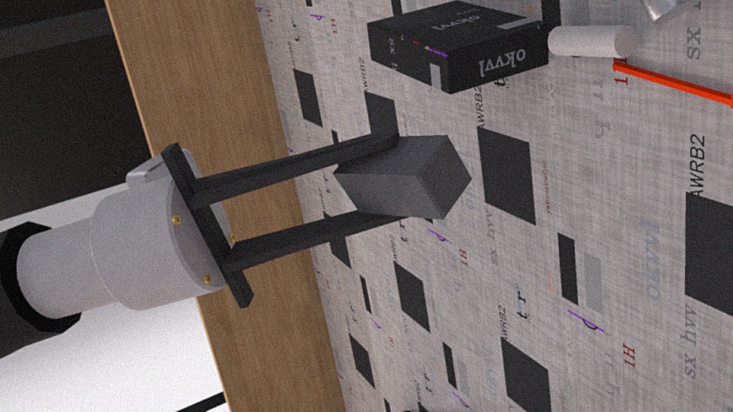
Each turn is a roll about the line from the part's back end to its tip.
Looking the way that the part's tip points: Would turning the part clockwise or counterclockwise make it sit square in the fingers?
counterclockwise

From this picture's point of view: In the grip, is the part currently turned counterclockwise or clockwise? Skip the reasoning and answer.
counterclockwise

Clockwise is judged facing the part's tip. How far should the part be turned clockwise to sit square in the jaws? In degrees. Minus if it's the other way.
+14

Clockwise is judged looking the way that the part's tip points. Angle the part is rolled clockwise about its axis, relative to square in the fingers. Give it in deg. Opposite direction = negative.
+14
